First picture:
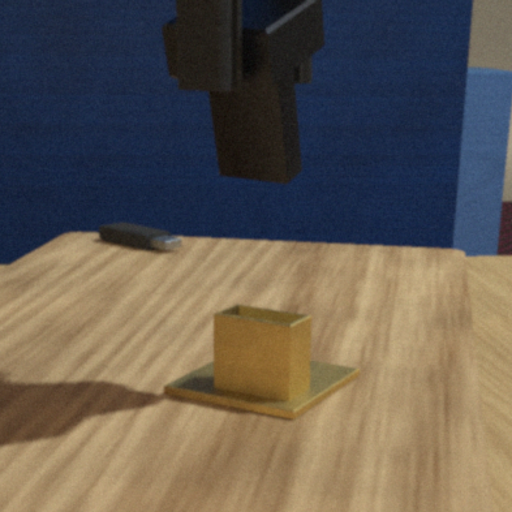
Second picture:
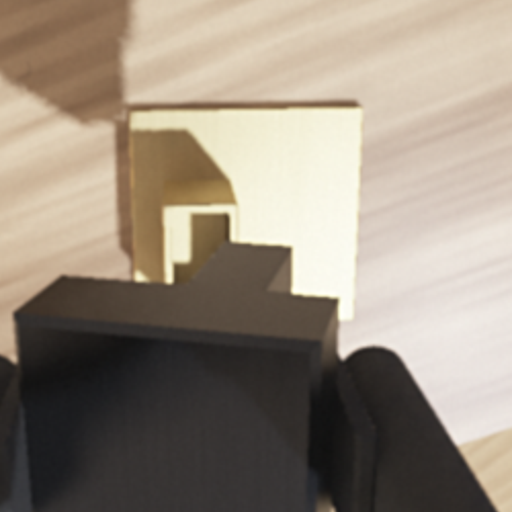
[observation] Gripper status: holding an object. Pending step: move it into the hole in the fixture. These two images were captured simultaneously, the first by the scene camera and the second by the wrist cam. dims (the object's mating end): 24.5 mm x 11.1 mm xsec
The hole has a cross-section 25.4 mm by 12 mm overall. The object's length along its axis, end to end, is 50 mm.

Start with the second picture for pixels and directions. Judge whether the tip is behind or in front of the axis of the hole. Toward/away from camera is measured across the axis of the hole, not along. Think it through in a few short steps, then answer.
The second picture: tip at [257, 317], hole at [201, 273]
The first picture: tip at [260, 172], hole at [262, 314]
Let g be the gap along the axis, d the offset away from the second picture's camera, and s the offset to the right in the second picture
s ≈ 8.6 mm
In the second picture it looks 7.8 mm out along the axis: 0.29 g + 0.96 d - 0.07 s = 7.8
In the first picture it looks 44.4 mm out along the axis: 0.97 g - 0.08 d + 0.24 s = 44.4
Solving: g = 43.3 mm, d = -4.3 mm
Answer: In front
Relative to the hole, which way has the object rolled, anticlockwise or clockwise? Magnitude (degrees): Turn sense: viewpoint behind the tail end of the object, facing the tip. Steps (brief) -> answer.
Across its tip, its midline runs from [223, 314] to [292, 320]
Matched to the hole, that would run from [223, 314] to [292, 320]
So it's rolled about 0°
Answer: 0 deg
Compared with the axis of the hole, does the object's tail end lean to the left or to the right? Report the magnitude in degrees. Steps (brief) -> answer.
Tip at [257, 317]
30 mm back along its center line: [208, 397]
If it were straight, that would be at [277, 394]
The difference has a component of 68.7 px to the left
At about 7.78 px/mm, that's 68.7 / 7.78 = 8.8 mm
Its tail end leans asin(8.8 / 30) = 17° that way, so its tip points to the right
Answer: 17 deg left
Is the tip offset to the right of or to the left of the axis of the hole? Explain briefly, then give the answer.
Tip at [257, 317], hole at [201, 273]
Gap along the axis ≈ 43.5 mm
Pushed straight in, it lands at [239, 246]
Its miss has a component of 42.4 px to the right
Scale that way ≈ 4.95 px/mm
Offset = 42.4 / 4.95 = 8.6 mm
Answer: Right
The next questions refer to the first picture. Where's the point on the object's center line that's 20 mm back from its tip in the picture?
[253, 110]
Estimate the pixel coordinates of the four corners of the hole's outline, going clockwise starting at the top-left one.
[219, 313], [238, 305], [305, 315], [288, 324]
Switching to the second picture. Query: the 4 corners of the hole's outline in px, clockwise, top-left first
[170, 212], [230, 211], [230, 331], [172, 332]
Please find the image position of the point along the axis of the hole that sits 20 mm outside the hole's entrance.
[204, 304]
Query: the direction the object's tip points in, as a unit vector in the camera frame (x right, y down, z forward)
[0.28, -0.35, 0.90]
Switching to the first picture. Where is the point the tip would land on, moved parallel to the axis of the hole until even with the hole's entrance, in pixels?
[259, 306]
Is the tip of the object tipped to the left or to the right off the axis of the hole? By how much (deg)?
7 deg right
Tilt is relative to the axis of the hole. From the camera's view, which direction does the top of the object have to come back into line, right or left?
Right
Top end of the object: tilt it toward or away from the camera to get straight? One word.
away
